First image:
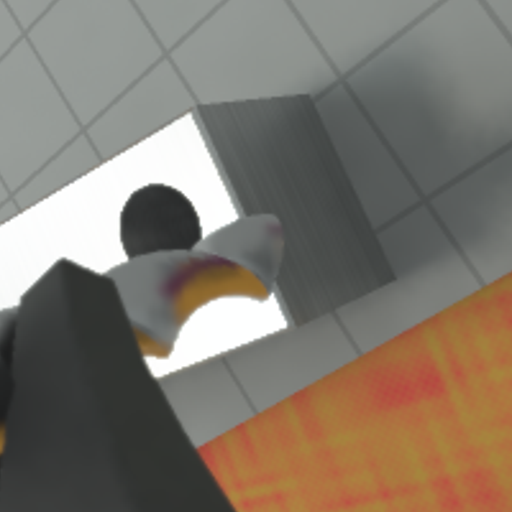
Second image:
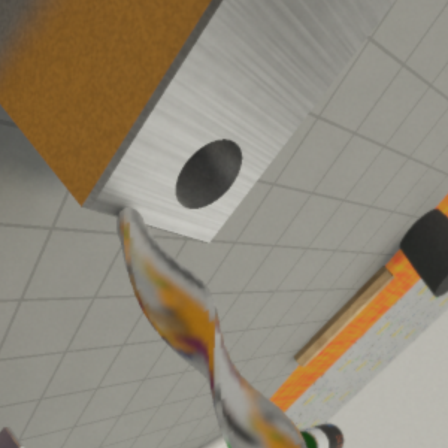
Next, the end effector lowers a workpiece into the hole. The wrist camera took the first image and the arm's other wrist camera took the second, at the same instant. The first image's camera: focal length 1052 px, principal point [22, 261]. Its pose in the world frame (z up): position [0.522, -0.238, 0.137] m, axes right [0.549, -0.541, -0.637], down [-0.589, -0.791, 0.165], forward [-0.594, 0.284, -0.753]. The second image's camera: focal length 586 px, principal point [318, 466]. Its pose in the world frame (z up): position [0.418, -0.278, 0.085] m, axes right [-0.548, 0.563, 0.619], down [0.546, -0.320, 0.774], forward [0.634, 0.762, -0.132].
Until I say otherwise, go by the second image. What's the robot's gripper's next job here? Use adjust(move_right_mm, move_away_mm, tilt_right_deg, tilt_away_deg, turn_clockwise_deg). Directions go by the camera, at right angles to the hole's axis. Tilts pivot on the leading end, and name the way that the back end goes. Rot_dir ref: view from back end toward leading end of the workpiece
adjust(13.6, 3.3, 6, 1, 0)
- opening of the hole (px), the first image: [159, 231]
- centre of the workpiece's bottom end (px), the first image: [263, 254]
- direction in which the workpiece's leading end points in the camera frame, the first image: [0.55, -0.18, 0.81]
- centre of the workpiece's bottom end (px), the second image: [131, 229]
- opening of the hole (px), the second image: [209, 175]
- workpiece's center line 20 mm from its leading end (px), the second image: [202, 343]
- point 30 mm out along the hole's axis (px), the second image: [337, 328]
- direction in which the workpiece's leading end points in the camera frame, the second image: [-0.53, -0.84, 0.14]
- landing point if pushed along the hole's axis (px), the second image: [130, 227]
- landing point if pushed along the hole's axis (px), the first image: [265, 254]

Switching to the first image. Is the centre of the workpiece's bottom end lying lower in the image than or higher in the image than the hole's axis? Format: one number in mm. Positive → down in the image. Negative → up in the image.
6
